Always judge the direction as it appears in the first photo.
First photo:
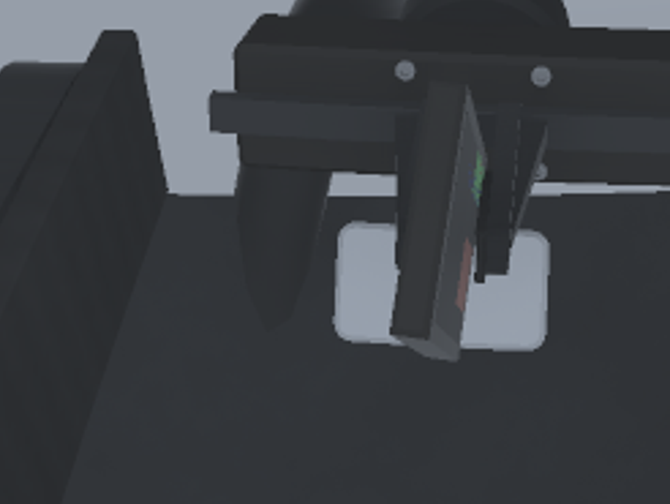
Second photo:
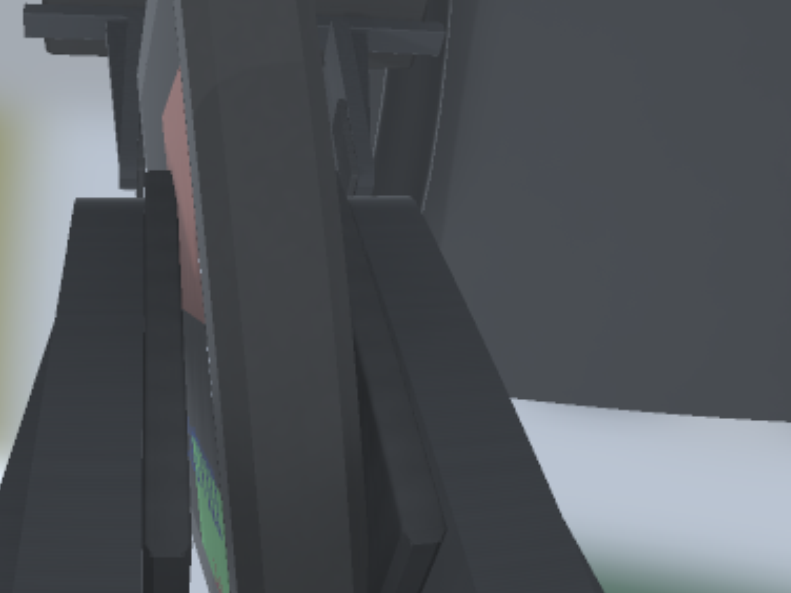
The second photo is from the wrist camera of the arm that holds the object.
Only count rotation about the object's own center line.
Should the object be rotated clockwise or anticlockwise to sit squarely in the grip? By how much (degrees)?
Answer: anticlockwise, 5.3 deg

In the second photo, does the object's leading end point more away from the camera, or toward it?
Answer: away
